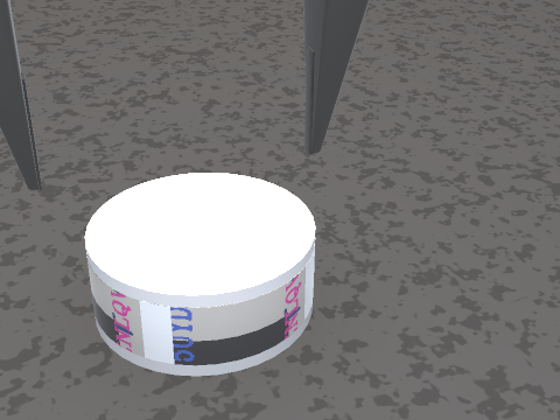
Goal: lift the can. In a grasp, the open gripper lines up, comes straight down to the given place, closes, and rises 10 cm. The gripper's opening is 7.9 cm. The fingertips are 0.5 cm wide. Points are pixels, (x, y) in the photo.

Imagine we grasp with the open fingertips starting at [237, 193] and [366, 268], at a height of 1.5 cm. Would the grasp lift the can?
No.
